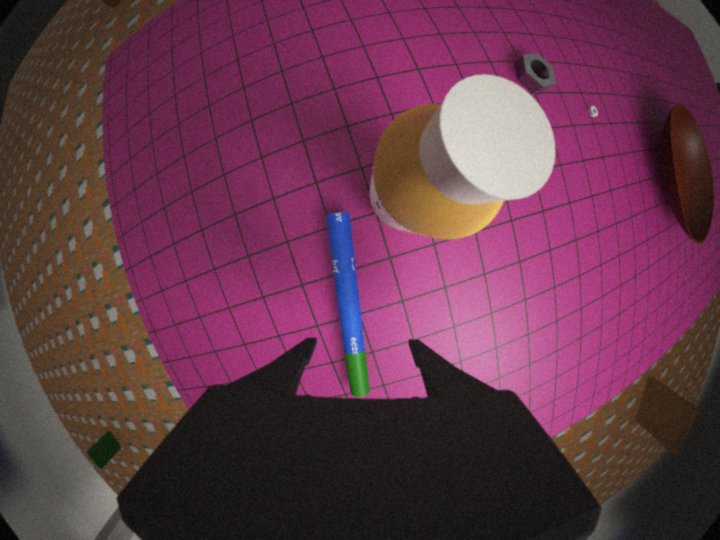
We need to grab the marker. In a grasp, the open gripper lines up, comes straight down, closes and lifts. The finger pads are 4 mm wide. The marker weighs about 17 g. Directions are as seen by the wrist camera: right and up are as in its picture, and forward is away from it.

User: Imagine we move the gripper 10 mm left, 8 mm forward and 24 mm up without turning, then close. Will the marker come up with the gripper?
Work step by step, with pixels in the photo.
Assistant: Open fingertips: (303, 301) and (392, 303)
Their height above the table: 27 mm
Way in: clear.
Between the pads: nothing. They close 11 mm short of it.
Answer: No.

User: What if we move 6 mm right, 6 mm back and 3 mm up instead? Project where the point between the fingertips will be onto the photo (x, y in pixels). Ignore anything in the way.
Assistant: (372, 338)

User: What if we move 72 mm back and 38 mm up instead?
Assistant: (365, 289)

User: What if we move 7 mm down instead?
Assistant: (362, 352)

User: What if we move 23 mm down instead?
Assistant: (362, 375)
